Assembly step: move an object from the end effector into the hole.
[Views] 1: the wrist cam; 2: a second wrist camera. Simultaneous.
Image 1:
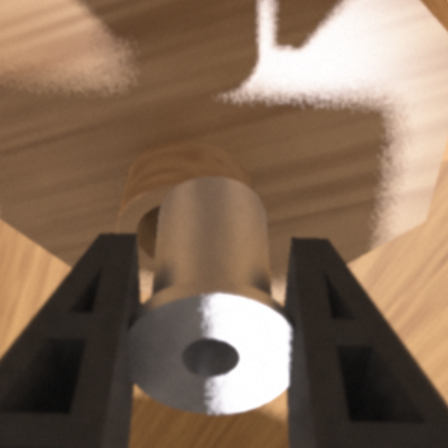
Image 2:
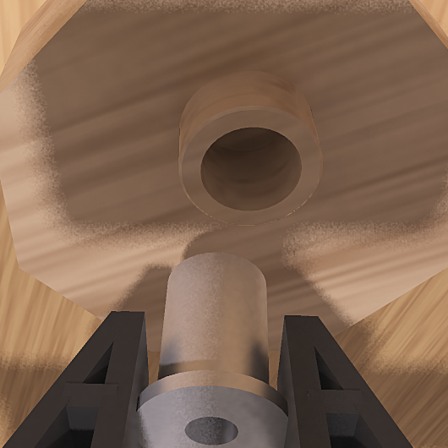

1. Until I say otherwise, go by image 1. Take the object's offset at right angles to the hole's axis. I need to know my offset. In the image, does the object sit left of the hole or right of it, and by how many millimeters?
Right of it, 3.7 mm
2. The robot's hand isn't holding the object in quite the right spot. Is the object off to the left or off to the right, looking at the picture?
It's off to the right.
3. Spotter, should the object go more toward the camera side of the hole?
No
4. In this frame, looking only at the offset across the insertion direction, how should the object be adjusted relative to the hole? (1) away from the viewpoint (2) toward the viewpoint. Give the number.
1
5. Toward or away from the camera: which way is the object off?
Toward the camera
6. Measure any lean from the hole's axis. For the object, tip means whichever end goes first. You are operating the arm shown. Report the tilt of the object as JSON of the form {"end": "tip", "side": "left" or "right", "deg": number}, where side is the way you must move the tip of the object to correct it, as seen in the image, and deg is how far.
{"end": "tip", "side": "right", "deg": 3}
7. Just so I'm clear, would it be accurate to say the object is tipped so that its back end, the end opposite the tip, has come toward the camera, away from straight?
Yes
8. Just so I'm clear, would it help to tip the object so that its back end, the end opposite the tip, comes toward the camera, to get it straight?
No
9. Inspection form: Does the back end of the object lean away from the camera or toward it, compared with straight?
The back end leans 5° toward the camera.
